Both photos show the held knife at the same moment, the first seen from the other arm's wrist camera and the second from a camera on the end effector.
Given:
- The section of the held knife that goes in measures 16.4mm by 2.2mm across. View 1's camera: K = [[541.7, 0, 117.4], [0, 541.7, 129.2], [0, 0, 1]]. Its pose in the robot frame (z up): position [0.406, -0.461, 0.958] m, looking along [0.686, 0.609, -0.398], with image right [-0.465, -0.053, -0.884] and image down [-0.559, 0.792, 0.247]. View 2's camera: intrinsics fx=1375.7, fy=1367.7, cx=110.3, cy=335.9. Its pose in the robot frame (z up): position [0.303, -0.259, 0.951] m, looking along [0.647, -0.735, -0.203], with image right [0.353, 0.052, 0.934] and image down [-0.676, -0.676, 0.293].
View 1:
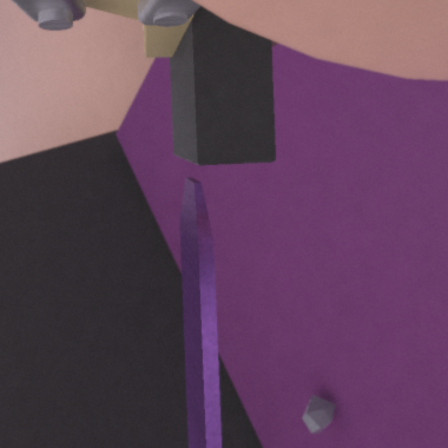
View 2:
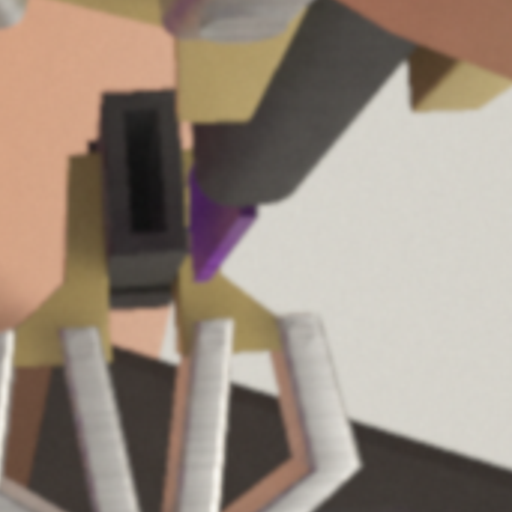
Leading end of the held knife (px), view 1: [193, 179]
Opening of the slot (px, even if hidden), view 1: [218, 158]
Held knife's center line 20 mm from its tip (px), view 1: [198, 306]
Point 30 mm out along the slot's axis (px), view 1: [224, 325]
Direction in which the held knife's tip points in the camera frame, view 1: [-0.04, -1.00, -0.01]
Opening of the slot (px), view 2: [145, 171]
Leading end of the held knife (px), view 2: [193, 236]
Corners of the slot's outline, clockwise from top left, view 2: [123, 110], [159, 108], [167, 232], [130, 234]
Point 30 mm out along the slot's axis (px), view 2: [157, 123]
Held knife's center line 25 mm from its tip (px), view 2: [210, 206]
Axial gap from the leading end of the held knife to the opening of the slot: 2.4 mm
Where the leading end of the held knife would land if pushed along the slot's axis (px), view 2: [191, 239]
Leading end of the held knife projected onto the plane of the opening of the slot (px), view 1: [192, 165]

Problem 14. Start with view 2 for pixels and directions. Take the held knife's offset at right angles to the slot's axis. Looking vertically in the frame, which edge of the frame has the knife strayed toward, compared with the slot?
The bottom edge

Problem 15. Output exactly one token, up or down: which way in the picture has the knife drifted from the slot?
down
